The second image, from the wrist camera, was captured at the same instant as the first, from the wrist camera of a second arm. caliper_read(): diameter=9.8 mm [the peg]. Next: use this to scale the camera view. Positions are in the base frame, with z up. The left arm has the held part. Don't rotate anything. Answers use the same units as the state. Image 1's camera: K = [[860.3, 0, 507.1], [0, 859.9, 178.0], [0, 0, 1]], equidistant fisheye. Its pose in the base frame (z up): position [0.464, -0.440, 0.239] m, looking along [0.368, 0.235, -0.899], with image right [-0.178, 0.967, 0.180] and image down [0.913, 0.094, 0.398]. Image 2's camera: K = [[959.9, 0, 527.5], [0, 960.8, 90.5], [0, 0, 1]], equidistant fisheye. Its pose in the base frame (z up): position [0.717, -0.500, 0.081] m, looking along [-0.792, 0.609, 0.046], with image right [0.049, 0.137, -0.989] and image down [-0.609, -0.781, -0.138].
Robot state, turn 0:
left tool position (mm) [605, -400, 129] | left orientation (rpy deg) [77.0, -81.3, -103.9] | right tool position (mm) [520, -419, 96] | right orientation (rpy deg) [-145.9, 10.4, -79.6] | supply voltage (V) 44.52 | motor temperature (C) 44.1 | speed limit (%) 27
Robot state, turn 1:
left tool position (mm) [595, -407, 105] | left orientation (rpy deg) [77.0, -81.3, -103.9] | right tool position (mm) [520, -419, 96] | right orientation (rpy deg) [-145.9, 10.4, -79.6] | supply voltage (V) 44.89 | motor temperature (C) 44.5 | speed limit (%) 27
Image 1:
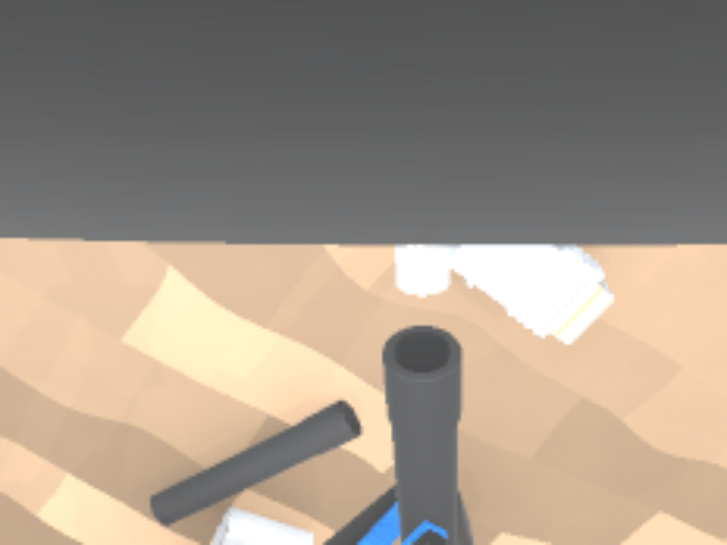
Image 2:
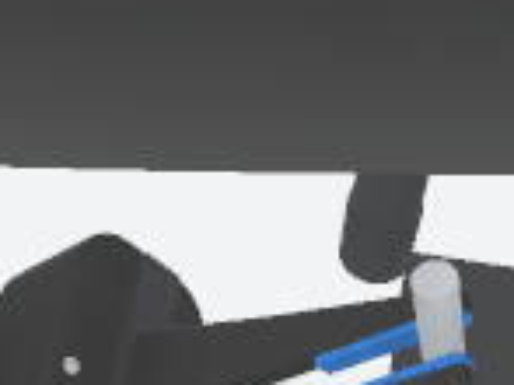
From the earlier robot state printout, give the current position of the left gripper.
[595, -407, 105]
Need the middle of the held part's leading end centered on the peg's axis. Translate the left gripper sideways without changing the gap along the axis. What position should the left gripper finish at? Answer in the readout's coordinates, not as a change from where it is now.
[595, -406, 94]
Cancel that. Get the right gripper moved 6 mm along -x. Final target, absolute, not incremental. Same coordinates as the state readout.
[514, -419, 96]
